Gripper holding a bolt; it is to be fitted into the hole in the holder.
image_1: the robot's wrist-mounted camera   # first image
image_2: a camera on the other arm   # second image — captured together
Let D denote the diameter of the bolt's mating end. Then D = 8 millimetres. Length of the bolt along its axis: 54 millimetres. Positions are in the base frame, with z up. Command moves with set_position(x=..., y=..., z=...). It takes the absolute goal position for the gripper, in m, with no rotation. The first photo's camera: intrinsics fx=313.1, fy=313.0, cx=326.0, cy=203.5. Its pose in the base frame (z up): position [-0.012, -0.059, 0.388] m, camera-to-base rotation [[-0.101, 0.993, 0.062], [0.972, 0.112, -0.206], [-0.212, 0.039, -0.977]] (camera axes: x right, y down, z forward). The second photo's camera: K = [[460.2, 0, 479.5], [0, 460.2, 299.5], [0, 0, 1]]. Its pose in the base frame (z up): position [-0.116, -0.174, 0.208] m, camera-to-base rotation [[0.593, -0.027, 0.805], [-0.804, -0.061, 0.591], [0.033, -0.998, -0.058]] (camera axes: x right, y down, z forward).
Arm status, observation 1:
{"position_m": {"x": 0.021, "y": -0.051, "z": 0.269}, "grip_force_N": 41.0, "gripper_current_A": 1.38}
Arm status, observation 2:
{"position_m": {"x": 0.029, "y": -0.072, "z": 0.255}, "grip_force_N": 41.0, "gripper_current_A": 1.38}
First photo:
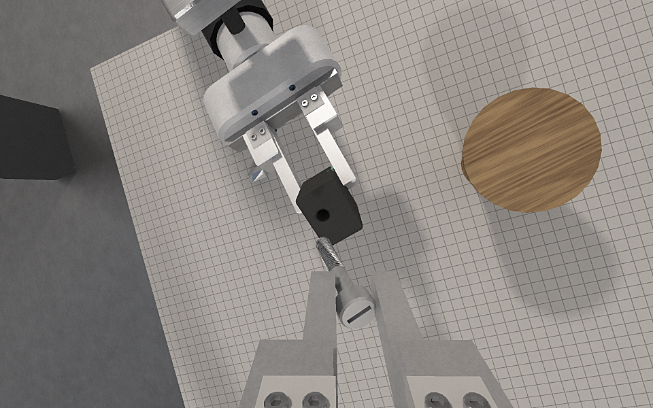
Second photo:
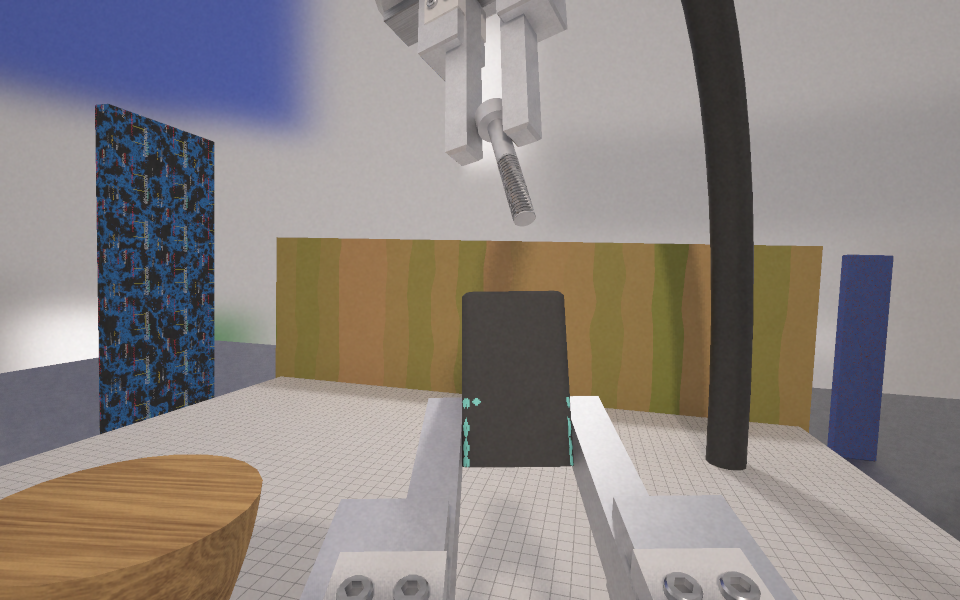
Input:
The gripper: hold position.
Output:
set_position(x=0.029, y=-0.072, z=0.255)
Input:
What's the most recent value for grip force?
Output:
41.0 N
